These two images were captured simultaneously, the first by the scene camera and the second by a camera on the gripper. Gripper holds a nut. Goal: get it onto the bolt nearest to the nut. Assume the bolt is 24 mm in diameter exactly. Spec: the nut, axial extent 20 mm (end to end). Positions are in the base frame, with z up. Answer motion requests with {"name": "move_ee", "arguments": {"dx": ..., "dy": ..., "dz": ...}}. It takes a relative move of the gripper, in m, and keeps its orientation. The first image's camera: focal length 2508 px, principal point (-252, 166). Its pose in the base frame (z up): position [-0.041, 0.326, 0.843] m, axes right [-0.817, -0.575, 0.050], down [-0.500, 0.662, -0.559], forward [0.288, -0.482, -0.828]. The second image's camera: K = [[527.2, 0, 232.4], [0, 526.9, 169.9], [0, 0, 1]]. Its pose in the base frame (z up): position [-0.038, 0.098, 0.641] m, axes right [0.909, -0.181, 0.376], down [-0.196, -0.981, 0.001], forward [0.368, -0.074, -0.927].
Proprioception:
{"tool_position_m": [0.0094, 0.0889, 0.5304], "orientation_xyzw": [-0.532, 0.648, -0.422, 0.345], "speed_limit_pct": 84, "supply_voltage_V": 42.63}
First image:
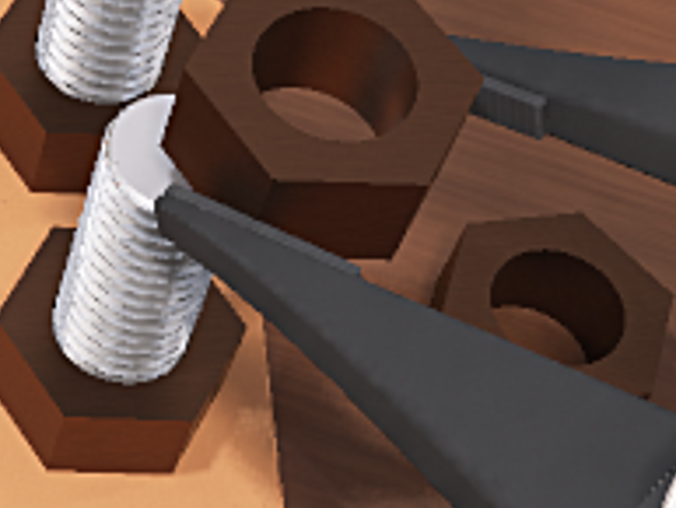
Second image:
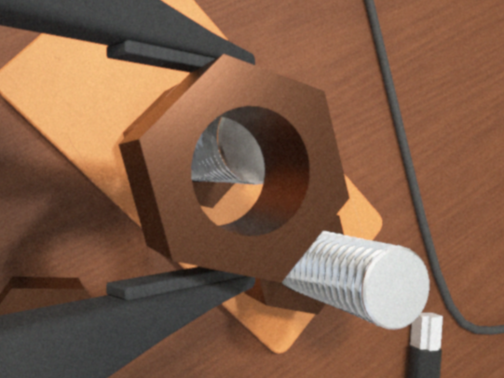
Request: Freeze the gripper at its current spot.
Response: {"name": "move_ee", "arguments": {"dx": 0.0000, "dy": 0.0000, "dz": 0.0000}}

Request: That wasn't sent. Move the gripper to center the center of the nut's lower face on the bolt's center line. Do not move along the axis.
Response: {"name": "move_ee", "arguments": {"dx": 0.0171, "dy": 0.0050, "dz": 0.0000}}
